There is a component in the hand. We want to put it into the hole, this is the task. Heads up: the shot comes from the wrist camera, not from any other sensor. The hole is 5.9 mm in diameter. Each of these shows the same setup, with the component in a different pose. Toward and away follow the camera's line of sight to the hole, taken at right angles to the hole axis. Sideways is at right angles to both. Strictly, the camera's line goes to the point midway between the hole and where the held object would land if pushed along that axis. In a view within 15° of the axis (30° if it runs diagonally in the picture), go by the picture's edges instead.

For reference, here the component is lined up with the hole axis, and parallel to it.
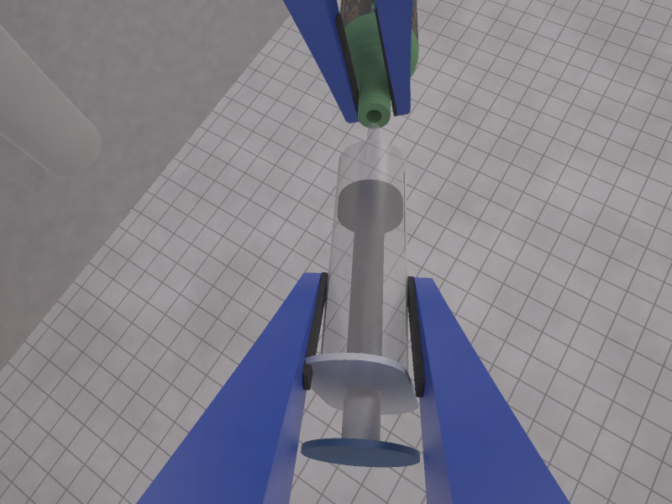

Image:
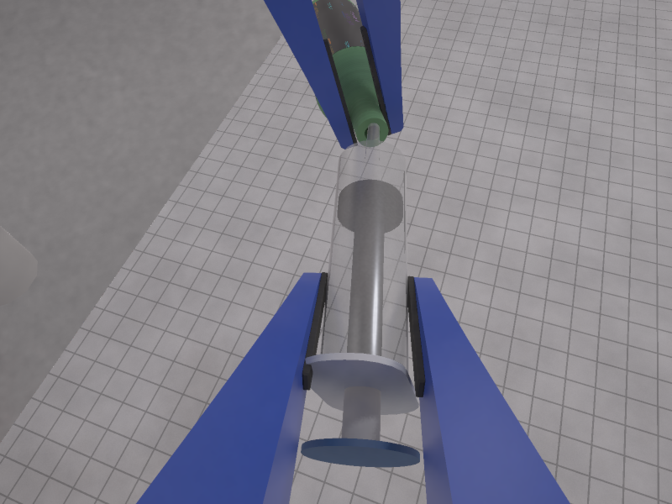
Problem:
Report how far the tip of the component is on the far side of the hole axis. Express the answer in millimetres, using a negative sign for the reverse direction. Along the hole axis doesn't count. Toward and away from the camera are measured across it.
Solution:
-2.9
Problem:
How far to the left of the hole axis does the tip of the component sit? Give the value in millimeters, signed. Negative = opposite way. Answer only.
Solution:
-1.1
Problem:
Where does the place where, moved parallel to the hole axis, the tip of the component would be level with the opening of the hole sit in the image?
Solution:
[372, 125]

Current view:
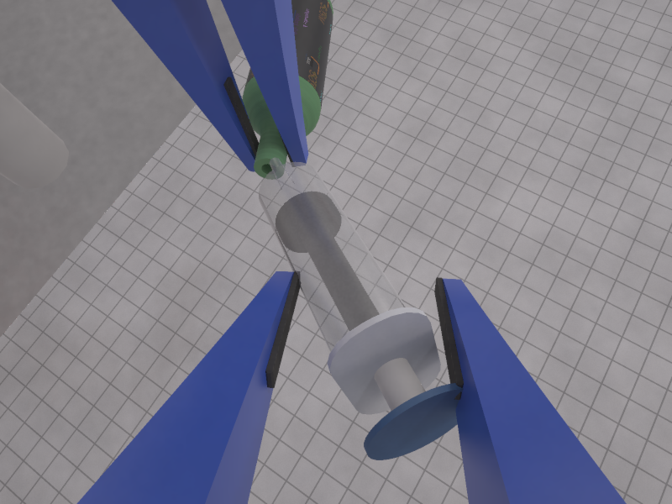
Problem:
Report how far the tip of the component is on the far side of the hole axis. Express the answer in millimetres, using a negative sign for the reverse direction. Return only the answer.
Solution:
-7.2
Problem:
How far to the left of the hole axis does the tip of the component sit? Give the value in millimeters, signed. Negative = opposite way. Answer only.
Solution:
-1.5
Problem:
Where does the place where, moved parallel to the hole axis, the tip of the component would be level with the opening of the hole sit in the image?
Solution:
[275, 157]

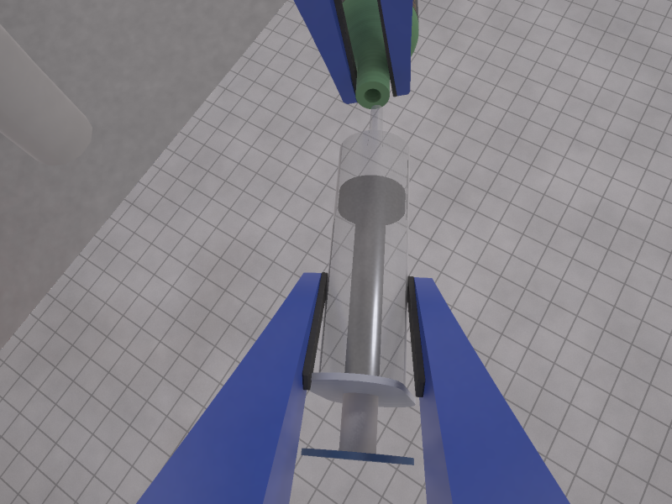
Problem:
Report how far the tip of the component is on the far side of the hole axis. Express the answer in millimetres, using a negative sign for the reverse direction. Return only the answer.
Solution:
-0.1
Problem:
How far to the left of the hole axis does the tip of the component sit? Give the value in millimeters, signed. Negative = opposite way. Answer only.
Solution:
-1.7
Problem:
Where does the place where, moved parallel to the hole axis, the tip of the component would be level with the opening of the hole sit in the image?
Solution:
[377, 95]

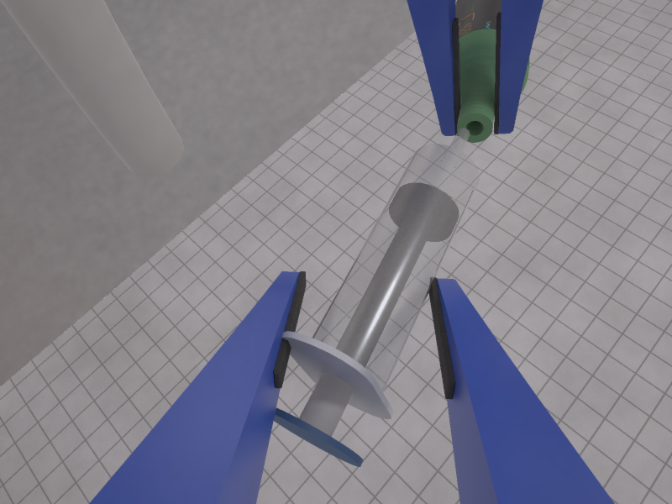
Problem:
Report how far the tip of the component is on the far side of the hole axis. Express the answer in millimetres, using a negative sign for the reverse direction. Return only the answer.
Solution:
-0.4
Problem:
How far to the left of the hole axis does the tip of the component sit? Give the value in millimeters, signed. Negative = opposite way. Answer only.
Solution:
+3.2
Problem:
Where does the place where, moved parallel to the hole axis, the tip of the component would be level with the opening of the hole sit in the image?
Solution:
[465, 126]
